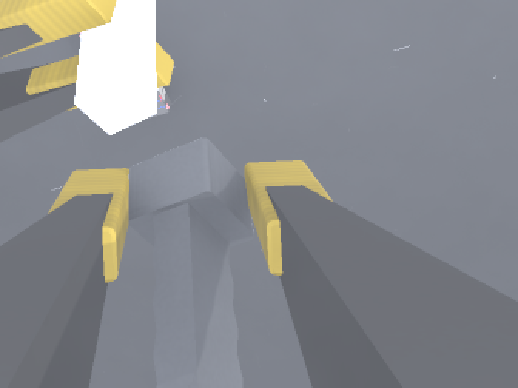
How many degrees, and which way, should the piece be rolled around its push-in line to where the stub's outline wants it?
3° counterclockwise.

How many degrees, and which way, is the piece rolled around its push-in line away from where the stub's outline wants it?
3° clockwise.

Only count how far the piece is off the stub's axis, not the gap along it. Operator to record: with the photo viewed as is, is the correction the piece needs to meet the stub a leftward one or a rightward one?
Leftward

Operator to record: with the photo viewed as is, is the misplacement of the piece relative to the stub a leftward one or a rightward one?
Rightward

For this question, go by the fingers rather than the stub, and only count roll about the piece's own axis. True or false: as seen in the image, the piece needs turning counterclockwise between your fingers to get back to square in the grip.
False

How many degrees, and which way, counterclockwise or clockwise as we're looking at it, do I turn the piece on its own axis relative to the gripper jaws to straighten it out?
29 degrees clockwise

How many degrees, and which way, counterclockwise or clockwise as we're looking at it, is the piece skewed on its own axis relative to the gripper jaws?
29 degrees counterclockwise
